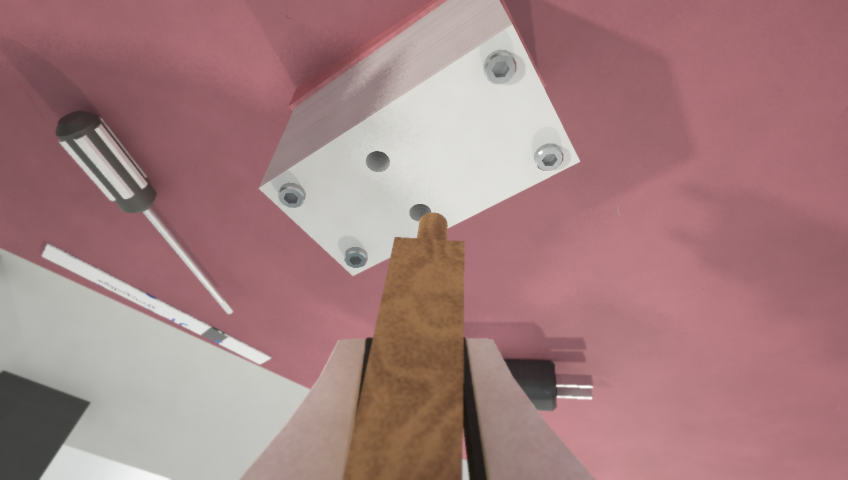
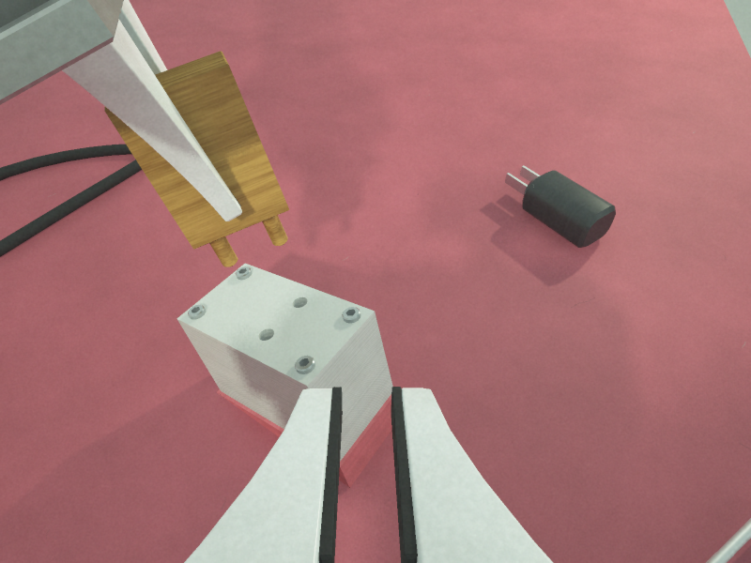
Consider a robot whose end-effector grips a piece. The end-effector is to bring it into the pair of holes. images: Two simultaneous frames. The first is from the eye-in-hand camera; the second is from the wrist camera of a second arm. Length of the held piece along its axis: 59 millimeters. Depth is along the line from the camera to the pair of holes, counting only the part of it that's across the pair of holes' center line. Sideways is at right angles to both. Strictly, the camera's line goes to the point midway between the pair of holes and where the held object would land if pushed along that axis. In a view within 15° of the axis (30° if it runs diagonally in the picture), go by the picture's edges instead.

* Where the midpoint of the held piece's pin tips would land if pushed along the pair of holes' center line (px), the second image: [278, 306]
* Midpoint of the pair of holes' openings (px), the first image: [400, 188]
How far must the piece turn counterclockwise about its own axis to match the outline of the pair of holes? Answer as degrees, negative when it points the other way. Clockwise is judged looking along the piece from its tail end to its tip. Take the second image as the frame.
34
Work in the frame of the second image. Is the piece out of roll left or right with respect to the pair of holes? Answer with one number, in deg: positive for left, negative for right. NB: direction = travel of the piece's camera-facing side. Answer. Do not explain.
34
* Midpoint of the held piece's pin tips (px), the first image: [432, 259]
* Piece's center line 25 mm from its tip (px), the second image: [223, 190]
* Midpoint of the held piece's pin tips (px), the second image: [255, 252]
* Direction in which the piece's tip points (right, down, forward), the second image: [0.20, 0.67, 0.71]
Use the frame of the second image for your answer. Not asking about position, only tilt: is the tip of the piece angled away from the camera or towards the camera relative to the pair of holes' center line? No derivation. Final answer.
Away
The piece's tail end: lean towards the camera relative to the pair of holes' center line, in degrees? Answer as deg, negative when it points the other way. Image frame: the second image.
5
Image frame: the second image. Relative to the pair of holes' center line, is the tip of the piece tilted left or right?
Right
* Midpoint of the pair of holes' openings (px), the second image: [283, 318]
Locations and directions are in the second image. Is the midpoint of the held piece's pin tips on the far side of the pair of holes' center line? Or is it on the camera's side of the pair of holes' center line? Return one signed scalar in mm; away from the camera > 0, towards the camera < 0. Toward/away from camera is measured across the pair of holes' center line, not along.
6.8
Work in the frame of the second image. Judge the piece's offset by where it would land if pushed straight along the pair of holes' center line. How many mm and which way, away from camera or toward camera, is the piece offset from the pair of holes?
6.8 mm away from the camera.
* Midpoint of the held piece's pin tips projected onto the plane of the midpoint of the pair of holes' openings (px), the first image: [428, 187]
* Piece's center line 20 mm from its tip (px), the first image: [424, 338]
